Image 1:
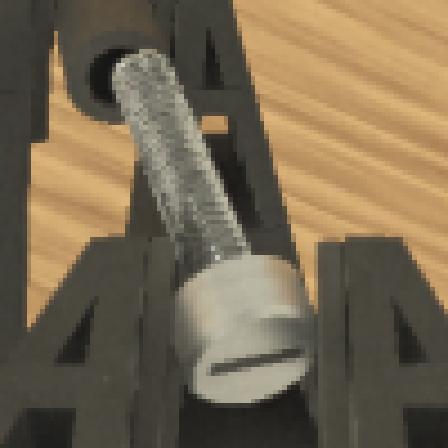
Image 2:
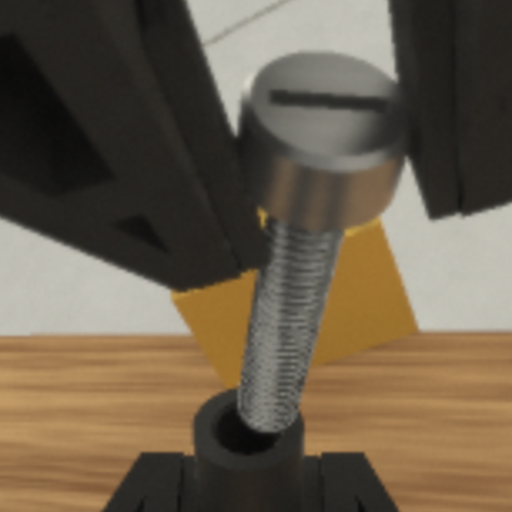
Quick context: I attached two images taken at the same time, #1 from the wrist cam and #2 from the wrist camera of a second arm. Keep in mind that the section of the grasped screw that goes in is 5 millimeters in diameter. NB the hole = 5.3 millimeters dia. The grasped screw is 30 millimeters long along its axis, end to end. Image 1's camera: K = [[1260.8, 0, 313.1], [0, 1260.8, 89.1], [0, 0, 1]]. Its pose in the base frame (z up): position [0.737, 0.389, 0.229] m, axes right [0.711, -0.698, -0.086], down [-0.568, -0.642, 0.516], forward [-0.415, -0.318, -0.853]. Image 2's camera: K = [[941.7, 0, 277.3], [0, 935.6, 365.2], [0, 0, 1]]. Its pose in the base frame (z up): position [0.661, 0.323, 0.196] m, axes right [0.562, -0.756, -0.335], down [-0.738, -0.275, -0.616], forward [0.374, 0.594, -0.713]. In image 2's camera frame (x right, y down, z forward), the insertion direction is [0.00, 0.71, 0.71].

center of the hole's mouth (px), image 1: (119, 78)
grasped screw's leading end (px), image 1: (141, 73)
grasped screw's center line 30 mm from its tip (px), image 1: (255, 356)
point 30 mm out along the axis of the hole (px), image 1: (181, 305)
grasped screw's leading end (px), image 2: (267, 407)
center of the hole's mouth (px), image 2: (248, 426)
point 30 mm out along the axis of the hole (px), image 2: (235, 78)
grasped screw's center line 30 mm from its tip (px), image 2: (329, 107)
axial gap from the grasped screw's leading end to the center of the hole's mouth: 1.2 mm
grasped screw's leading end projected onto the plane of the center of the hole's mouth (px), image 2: (267, 416)
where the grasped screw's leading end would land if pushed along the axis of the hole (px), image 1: (139, 66)
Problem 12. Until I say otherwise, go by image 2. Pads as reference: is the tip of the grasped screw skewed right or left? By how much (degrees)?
left, 19 degrees
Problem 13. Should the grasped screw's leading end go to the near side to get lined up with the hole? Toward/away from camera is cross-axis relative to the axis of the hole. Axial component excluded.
yes
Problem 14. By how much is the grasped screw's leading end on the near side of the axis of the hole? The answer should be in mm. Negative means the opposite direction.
-1.0
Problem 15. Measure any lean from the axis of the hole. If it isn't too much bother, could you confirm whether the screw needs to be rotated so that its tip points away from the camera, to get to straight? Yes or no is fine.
No
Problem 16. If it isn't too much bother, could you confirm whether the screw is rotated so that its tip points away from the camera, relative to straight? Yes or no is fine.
Yes
